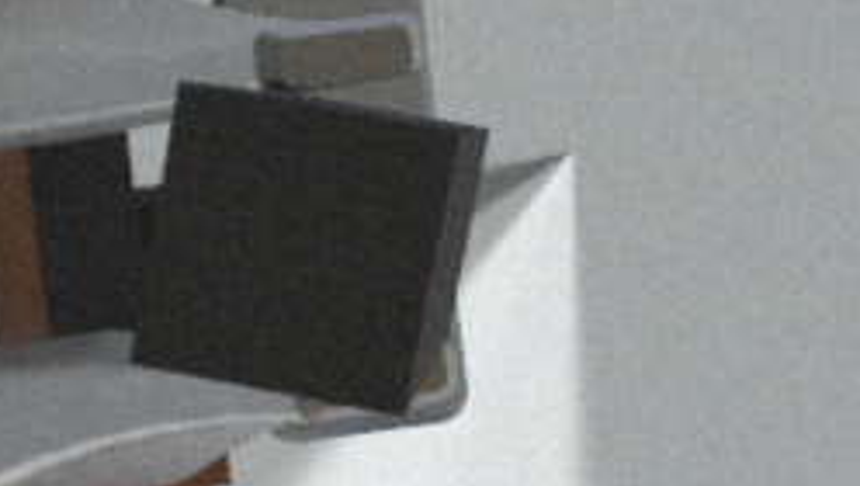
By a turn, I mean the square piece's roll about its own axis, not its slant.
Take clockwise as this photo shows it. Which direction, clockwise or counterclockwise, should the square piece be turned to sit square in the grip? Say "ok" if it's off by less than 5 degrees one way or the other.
Counterclockwise
